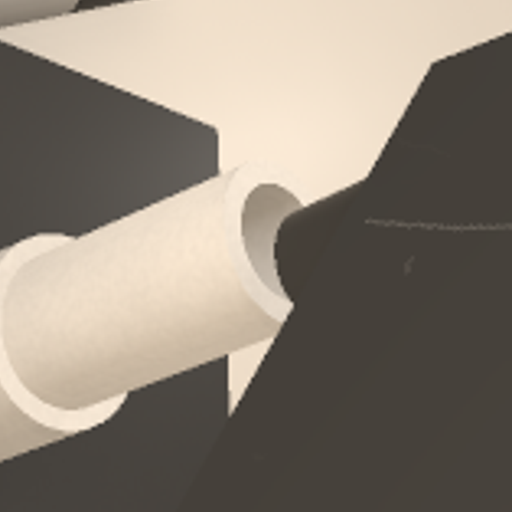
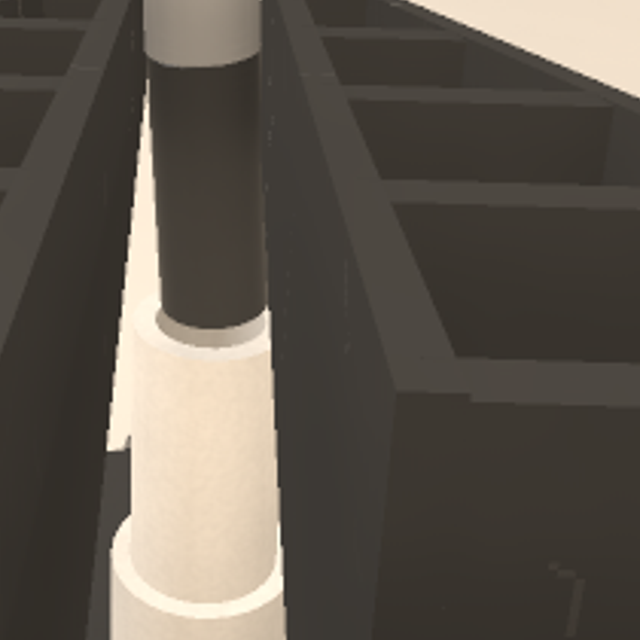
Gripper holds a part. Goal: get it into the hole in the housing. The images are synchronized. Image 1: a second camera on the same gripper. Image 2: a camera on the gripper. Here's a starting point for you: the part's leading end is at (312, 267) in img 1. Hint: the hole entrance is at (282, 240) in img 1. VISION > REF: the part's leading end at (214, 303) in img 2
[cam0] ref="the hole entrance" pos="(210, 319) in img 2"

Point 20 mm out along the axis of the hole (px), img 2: (216, 135)
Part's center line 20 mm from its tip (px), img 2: (206, 112)
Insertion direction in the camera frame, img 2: [-0.02, 0.95, 0.30]
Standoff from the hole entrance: 4.0 mm
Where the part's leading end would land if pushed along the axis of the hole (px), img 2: (213, 340)
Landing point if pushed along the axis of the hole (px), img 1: (278, 281)
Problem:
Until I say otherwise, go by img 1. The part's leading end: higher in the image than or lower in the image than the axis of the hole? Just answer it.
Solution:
Lower
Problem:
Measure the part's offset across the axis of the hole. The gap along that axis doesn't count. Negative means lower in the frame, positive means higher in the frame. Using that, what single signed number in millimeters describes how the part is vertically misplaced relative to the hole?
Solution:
-3.3 mm
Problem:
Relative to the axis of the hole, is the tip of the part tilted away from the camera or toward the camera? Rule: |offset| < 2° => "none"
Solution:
Away
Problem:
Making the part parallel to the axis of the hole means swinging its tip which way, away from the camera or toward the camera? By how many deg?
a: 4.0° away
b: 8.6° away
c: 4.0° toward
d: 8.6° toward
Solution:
c
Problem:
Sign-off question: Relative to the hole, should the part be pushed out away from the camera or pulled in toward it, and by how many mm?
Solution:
Out away from the camera, 2.6 mm
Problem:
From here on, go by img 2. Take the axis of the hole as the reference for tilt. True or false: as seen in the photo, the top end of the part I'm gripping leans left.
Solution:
True
